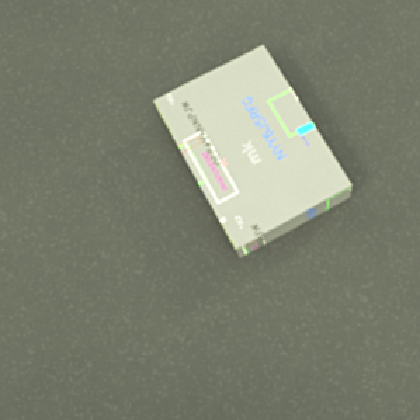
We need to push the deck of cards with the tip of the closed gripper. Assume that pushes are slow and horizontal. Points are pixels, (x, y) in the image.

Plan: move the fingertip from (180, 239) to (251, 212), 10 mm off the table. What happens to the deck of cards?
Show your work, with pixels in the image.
In the image, it goes mostly right.
The center of mass is at (252, 149).
The push's line passes below the center of mass.
Pushing right, below the center of mass, turns it counterclockwise.
Answer: It slides, and turns counterclockwise by about 20° (seen from above).
